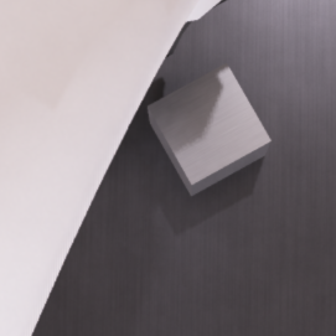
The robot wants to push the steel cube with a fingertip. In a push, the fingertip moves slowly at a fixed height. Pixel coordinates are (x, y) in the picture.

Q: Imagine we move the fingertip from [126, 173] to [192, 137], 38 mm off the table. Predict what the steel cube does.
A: It slides along with almost no turn.
